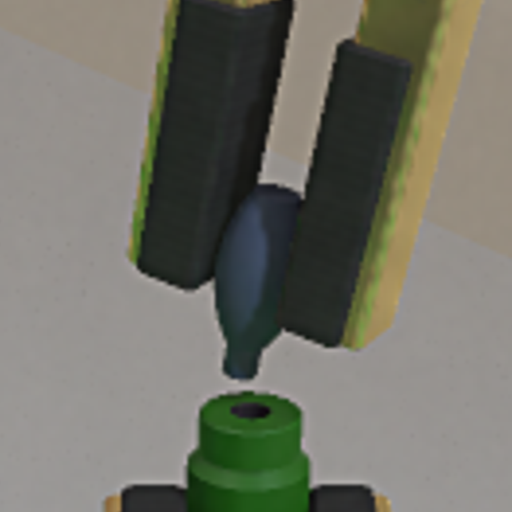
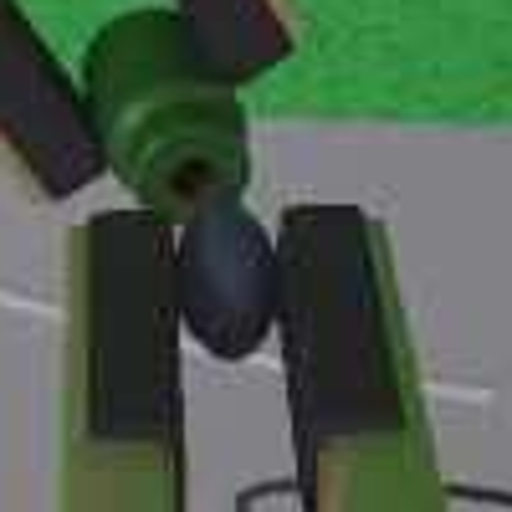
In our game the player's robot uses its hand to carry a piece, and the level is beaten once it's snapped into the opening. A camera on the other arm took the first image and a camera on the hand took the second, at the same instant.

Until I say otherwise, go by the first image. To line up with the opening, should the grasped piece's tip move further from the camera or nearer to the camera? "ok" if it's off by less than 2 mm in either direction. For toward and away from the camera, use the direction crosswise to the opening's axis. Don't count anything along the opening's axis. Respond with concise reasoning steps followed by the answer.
The first image: tip at (239, 372), opening at (250, 410)
The second image: tip at (218, 199), opening at (193, 178)
Let g be the gap along the axis, d the offset away from the first image's camera, and s the offset to the right in the first image
s ≈ -1.7 mm
In the first image it looks 5.1 mm out along the axis: 0.92 g + 0.4 d = 5.1
In the second image it looks 3.3 mm out along the axis: 0.59 g + 0.8 d + 0.11 s = 3.3
Solving: g = 5.4 mm, d = 0.4 mm
Answer: ok
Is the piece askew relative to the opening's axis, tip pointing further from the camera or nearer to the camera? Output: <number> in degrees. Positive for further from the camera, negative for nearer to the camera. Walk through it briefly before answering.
If it were straight, the piece would be seen about 68° from end-on
It's seen about 64° from end-on
Its rear end leans 68 - 64 = 4° nearer to the camera, so its tip points further from the camera
Answer: 4
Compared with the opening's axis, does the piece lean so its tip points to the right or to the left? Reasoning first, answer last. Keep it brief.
Tip at (239, 372)
20 mm back along its center line: (269, 232)
If it were straight, that would be at (243, 225)
The difference has a component of 25.9 px to the right
At about 7.93 px/mm, that's 25.9 / 7.93 = 3.3 mm
Its rear end leans asin(3.3 / 20) = 9° that way, so its tip points to the left
Answer: Left
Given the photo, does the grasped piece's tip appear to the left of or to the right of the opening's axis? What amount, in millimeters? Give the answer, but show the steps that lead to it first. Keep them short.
Tip at (239, 372), opening at (250, 410)
Gap along the axis ≈ 5.4 mm
Pushed straight in, it lands at (237, 409)
Its miss has a component of 12.9 px to the left
Scale that way ≈ 7.4 px/mm
Offset = 12.9 / 7.4 = 1.7 mm
Answer: Left, 1.7 mm
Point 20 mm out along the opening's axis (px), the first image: (256, 267)
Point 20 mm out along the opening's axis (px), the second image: (235, 280)
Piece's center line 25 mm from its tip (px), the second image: (232, 337)
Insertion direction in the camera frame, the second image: [-0.21, -0.60, 0.77]
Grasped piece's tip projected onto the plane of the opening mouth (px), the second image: (207, 173)
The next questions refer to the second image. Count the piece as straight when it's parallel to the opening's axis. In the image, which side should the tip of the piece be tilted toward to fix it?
Left
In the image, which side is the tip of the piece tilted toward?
Right
